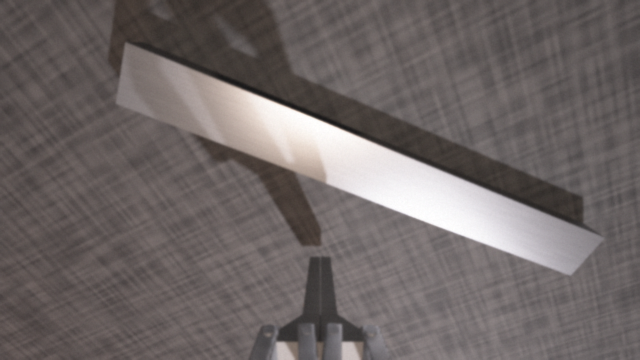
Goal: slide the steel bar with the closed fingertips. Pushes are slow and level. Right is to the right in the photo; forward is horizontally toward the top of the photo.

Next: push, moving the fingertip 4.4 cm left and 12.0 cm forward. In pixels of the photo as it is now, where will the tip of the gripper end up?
[210, 21]

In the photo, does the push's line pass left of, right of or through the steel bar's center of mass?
Left of it

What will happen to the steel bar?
It slides, and turns clockwise by about 20° (seen from above).
